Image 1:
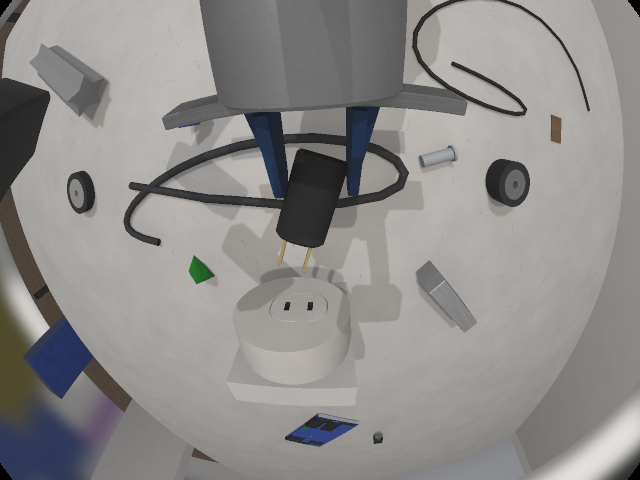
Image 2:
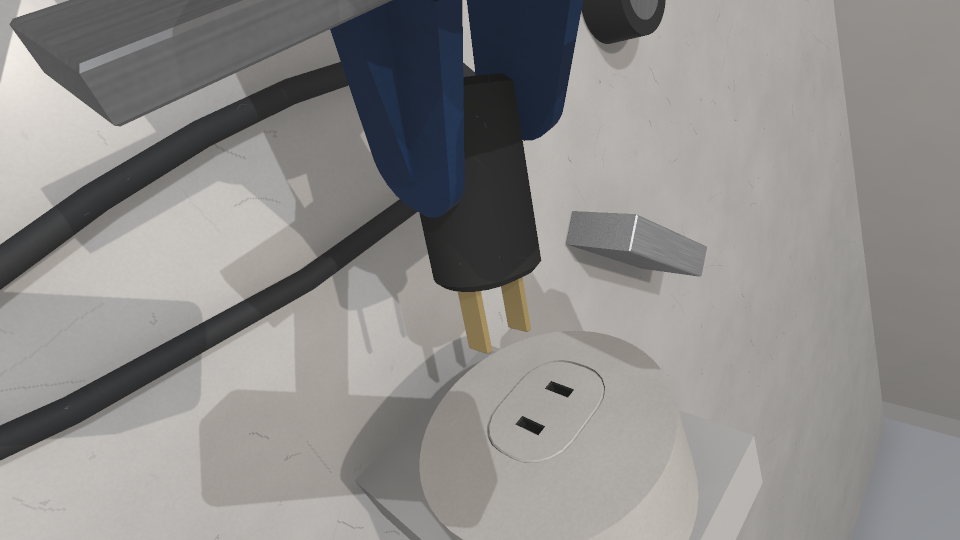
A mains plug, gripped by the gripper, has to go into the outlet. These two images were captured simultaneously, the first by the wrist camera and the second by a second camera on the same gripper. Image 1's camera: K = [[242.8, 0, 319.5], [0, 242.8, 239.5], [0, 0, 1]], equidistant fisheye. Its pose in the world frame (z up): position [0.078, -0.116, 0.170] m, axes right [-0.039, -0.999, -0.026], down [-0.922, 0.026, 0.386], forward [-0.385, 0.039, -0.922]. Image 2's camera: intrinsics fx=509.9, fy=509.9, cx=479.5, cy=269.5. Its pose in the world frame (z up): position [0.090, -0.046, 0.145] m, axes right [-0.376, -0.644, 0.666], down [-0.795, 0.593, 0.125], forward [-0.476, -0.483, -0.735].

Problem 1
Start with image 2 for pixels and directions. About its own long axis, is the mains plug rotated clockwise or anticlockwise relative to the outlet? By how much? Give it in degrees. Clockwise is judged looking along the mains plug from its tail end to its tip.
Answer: 0 degrees
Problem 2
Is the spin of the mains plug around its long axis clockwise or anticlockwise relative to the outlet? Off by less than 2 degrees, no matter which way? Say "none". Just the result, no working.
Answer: none
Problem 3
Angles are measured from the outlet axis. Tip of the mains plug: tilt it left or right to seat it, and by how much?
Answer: Right by 14°
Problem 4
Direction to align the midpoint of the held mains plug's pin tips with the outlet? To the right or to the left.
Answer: right
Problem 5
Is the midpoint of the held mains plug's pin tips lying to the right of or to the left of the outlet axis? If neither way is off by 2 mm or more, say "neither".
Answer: left
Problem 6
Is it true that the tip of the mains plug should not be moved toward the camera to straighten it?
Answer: Yes
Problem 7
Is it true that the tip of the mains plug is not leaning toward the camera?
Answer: No
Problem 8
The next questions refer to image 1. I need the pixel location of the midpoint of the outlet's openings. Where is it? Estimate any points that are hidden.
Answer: [298, 306]
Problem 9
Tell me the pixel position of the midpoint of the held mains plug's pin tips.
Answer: [291, 266]
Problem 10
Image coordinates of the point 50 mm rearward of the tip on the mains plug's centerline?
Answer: [319, 169]
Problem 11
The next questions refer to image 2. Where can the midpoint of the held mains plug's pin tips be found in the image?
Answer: [500, 339]
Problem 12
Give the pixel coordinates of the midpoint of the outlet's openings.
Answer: [544, 406]
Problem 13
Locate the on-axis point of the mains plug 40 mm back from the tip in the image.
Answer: [468, 167]
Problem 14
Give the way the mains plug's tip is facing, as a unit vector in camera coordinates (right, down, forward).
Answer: [0.18, 0.95, 0.26]
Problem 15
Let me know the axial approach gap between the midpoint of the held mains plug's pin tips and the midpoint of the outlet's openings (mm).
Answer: 24.1 mm
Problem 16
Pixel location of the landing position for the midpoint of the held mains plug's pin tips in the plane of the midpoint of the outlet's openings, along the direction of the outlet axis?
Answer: [534, 409]
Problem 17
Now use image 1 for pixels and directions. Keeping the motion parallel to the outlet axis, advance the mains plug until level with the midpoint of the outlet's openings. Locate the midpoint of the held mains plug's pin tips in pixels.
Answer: [295, 303]
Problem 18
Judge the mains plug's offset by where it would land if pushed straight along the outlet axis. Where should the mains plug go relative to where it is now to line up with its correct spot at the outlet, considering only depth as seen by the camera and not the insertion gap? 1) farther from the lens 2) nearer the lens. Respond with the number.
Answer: 2
